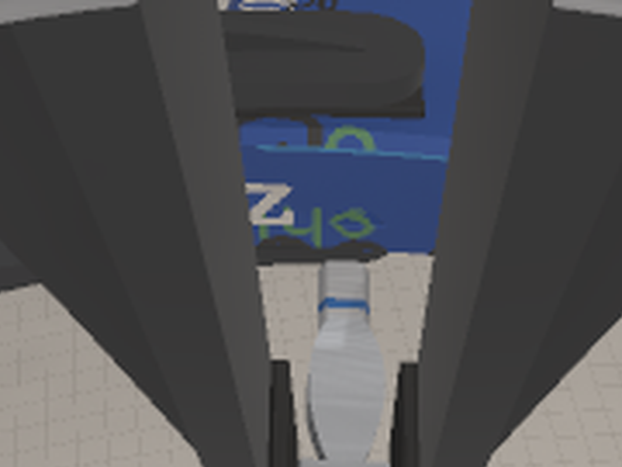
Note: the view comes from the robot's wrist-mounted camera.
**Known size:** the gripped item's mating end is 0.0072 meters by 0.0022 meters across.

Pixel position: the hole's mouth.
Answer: (356, 219)
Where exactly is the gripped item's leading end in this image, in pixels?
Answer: (345, 265)
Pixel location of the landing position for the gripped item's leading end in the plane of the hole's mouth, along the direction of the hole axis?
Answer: (350, 212)
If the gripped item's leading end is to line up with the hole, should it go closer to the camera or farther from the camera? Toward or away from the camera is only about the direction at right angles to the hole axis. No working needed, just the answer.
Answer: farther
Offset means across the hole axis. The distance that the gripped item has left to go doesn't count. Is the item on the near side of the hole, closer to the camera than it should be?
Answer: Yes
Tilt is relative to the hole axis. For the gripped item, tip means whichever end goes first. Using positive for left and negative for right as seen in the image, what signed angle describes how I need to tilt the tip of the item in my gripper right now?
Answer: -4°
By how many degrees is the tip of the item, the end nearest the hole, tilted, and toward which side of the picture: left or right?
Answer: 4° to the left
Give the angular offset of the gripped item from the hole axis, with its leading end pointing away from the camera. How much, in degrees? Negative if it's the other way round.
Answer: -7
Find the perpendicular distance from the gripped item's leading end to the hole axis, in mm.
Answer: 1.6
